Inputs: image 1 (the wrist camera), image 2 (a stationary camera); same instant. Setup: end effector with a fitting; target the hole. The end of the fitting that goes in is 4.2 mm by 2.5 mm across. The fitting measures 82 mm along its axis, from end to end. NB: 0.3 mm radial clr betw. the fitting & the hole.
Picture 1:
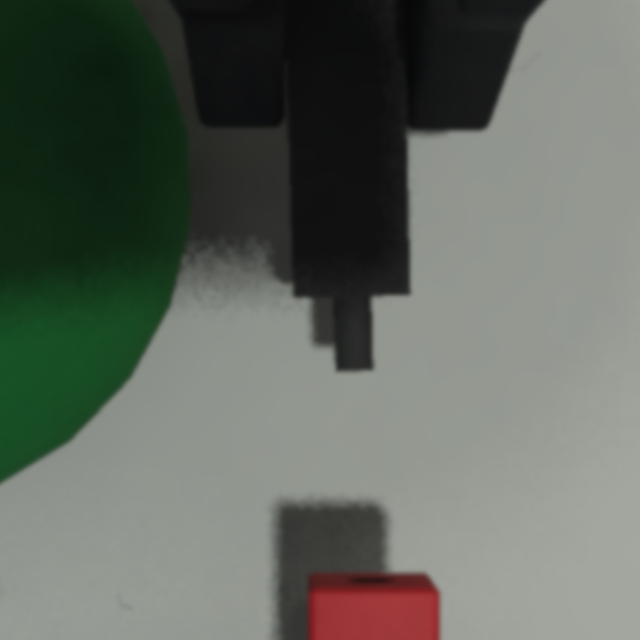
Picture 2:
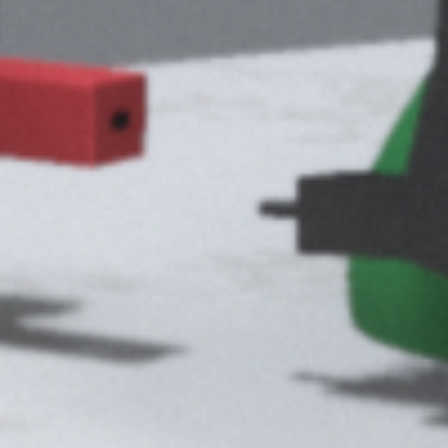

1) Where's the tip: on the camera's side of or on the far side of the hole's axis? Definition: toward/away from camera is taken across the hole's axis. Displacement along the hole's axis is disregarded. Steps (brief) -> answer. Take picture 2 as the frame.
Picture 2: tip at [265, 208], hole at [120, 120]
Picture 1: tip at [354, 371], hole at [371, 580]
Let g be the gap along the axis, d the offset away from picture 2's camera, and s the offset downward in picture 2
s ≈ 8.8 mm
In picture 2 it looks 19.4 mm out along the axis: 0.83 g + 0.55 d = 19.4
In picture 1 it looks -1.8 mm across the axis (right is positive): -0.99 d + 0.13 s = -1.8
Solving: g = 21.4 mm, d = 3.0 mm
=> far side
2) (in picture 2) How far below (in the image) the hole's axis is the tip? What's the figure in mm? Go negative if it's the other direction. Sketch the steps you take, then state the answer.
Tip at [265, 208], hole at [120, 120]
Gap along the axis ≈ 21.3 mm
Pushed straight in, it lands at [125, 190]
Its miss has a component of 69.1 px down in the image
Scale that way ≈ 7.85 px/mm
Offset = 69.1 / 7.85 = 8.8 mm
=> +8.8
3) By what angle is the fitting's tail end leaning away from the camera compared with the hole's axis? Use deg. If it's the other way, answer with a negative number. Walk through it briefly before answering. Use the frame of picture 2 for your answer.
If it were straight, the fitting would be seen about 58° from end-on
It's seen about 59° from end-on
Its tail end leans 59 - 58 = 1° away from the camera, so its tip points towards the camera
=> +1
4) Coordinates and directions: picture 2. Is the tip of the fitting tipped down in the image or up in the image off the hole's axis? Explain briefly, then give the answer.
Tip at [265, 208]
10 mm back along its center line: [334, 212]
If it were straight, that would be at [333, 216]
The difference has a component of 4.2 px up in the image
At about 8.05 px/mm, that's 4.2 / 8.05 = 0.5 mm
Its tail end leans asin(0.5 / 10) = 3° that way, so its tip points down in the image
=> down
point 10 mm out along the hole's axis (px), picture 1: [371, 481]
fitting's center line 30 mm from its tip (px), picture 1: [347, 93]
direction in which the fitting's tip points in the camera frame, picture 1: [0.03, 1.00, 0.04]
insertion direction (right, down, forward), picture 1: [0.00, 1.00, 0.00]
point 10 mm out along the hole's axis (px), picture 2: [185, 128]
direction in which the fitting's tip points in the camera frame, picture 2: [-0.82, -0.11, 0.56]
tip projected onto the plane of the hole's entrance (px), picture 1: [354, 566]
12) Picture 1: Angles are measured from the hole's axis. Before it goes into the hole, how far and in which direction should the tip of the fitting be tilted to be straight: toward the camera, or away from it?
3° toward the camera
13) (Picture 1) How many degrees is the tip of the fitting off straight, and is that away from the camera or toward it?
3°, away from the camera
